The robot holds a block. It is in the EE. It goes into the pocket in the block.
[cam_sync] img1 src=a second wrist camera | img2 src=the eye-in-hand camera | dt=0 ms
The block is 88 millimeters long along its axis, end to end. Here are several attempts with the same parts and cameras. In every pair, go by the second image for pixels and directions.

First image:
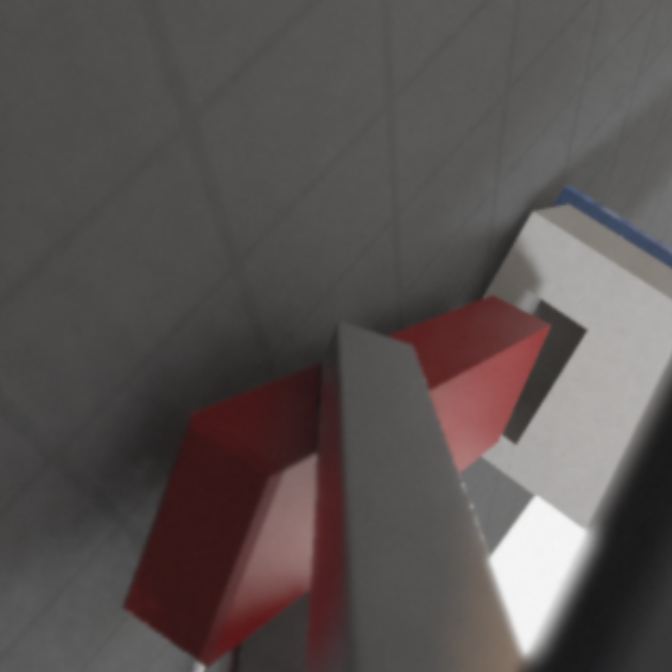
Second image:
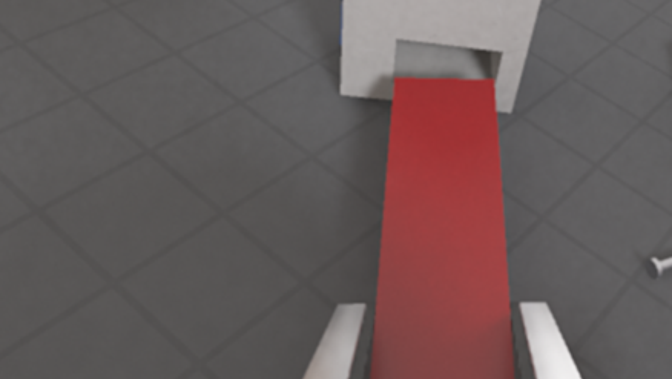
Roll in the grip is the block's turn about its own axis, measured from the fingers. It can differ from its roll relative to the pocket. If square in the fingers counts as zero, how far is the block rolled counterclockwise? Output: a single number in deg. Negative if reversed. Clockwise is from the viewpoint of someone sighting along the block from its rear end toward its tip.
0

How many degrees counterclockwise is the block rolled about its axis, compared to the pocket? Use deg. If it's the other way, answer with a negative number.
+7

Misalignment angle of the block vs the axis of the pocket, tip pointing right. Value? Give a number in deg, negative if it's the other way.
0

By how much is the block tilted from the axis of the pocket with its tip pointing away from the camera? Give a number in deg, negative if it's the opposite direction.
0

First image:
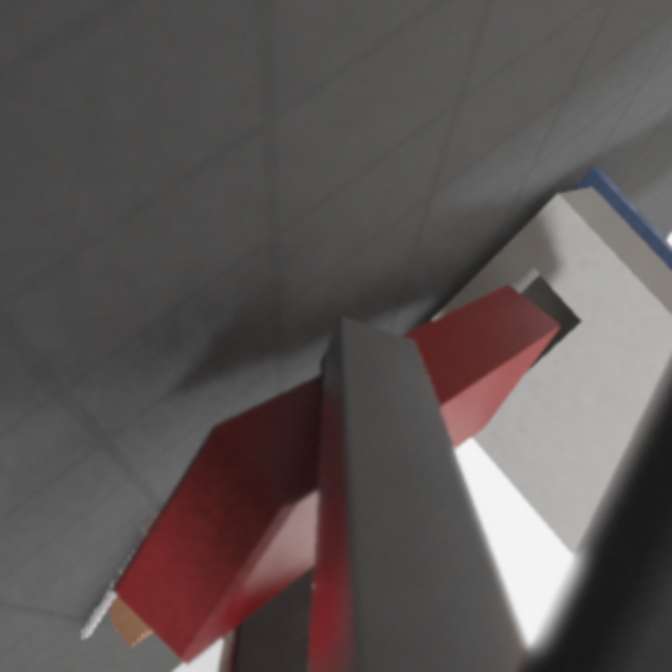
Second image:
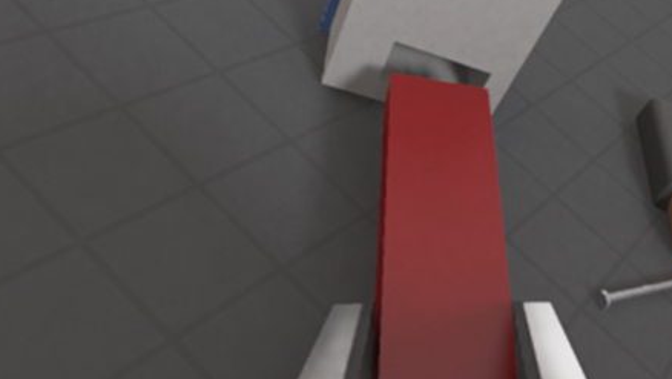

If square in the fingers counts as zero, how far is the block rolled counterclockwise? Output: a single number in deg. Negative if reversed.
-12

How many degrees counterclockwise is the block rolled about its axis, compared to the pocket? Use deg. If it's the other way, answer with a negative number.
+10

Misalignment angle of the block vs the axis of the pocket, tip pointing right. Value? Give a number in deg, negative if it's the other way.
-1

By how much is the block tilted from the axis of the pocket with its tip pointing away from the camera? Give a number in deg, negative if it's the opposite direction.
+1

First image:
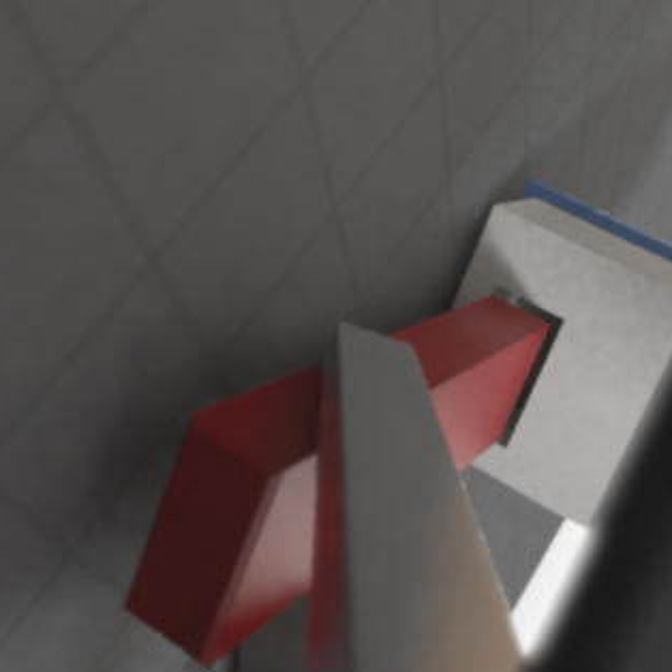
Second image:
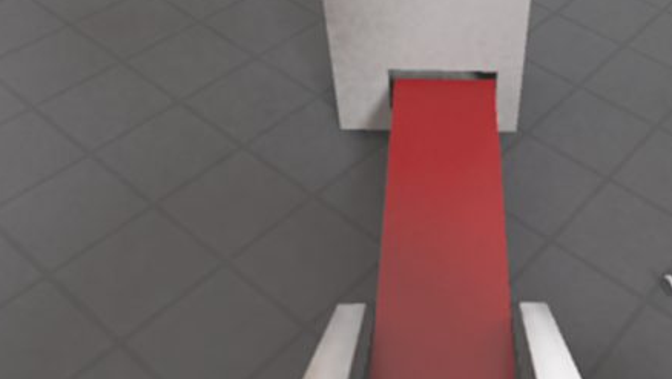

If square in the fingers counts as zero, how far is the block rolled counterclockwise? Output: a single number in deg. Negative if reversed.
0

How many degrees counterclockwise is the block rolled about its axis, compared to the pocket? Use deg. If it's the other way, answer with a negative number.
0

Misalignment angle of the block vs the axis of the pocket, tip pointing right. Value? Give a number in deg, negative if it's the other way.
0

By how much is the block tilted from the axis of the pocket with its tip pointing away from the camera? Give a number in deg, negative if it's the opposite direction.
0

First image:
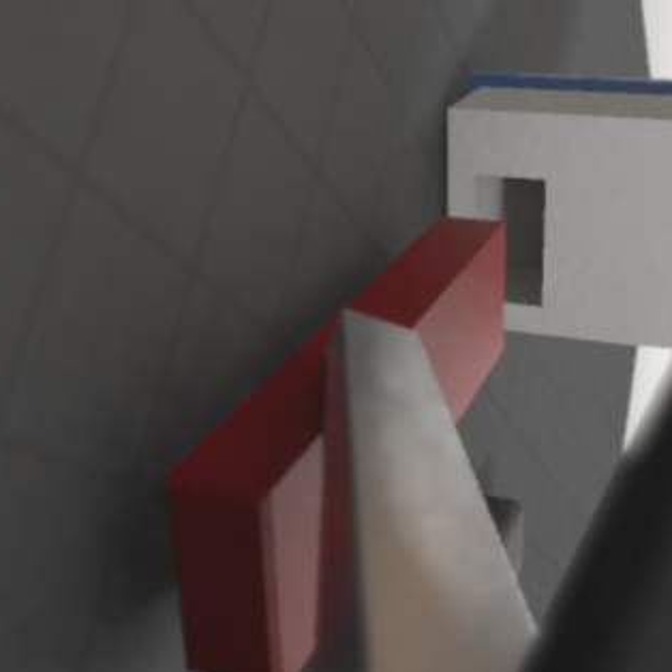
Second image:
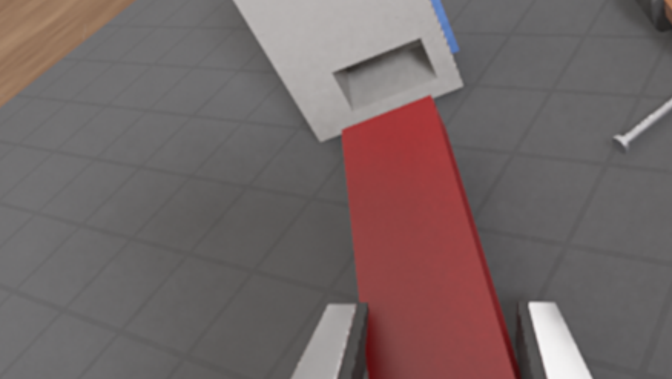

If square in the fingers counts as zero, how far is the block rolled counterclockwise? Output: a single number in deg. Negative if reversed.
+20

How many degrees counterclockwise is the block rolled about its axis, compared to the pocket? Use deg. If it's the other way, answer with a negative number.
0

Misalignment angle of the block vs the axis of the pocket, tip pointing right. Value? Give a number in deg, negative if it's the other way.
0

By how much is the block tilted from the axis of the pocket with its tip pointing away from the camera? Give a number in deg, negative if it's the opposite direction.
0

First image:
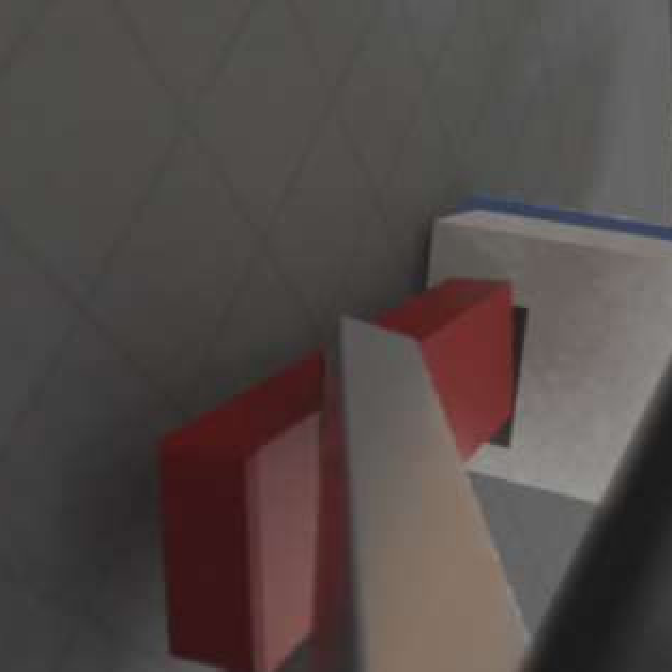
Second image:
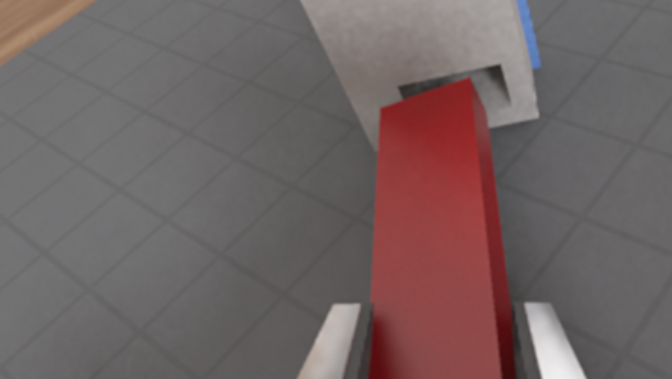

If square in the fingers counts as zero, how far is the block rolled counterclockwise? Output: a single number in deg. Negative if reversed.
+23

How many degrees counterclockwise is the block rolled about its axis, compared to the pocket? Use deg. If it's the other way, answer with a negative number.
+7

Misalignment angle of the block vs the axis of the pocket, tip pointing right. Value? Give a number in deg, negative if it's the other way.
-2

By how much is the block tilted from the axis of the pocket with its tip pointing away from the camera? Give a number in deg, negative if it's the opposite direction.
+2
